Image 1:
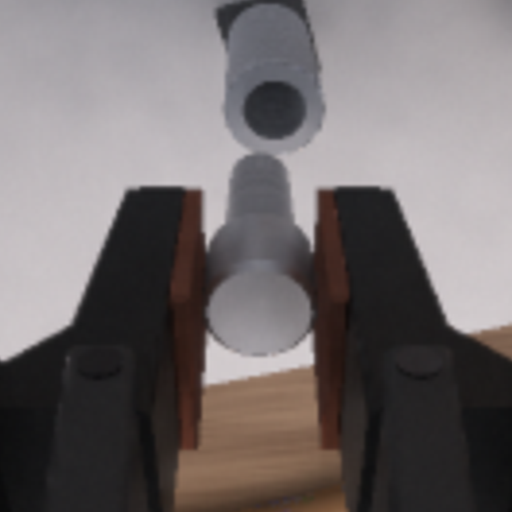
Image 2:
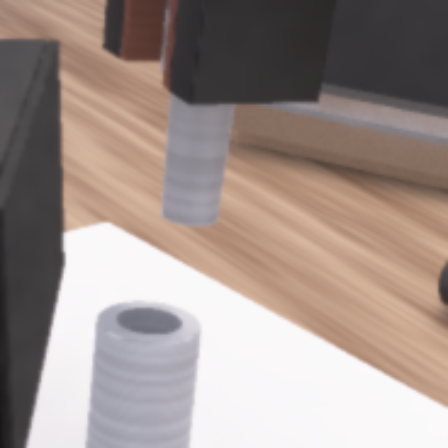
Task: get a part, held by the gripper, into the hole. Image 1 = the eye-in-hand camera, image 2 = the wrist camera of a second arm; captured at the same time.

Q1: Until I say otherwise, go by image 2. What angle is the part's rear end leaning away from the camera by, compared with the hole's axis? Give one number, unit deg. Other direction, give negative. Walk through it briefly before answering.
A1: Leading end at (189, 216)
20 mm back along its center line: (201, 108)
If it were straight, that would be at (200, 107)
The difference has a component of 0.3 px towards the camera
At about 1.45 px/mm, that's 0.3 / 1.45 = 0.2 mm
Its rear end leans asin(0.2 / 20) = 1° that way, so its leading end points away from the camera
Final answer: -1

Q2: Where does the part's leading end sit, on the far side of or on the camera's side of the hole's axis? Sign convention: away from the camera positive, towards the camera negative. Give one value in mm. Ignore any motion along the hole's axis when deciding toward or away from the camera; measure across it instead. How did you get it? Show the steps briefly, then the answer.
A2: Image 2: leading end at (189, 216), hole at (149, 320)
Image 1: leading end at (259, 179), hole at (274, 110)
Let g be the gap along the axis, d the offset away from image 2's camera, and s the offset to the right in image 2
s ≈ 5.4 mm
In image 2 it looks 19.0 mm out along the axis: 0.92 g + 0.4 d = 19.0
In image 1 it looks -3.5 mm across the axis (right is positive): 0.86 d - 0.52 s = -3.5
Solving: g = 21.0 mm, d = -0.8 mm
Final answer: -0.8
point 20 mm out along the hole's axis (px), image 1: (278, 153)
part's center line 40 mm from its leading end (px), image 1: (259, 314)
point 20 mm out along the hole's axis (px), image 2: (158, 217)
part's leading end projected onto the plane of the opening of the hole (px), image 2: (178, 325)
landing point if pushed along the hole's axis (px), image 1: (258, 131)

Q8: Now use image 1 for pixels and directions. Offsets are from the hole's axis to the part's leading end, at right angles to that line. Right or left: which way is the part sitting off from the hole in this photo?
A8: left

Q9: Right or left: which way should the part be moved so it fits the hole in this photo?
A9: right
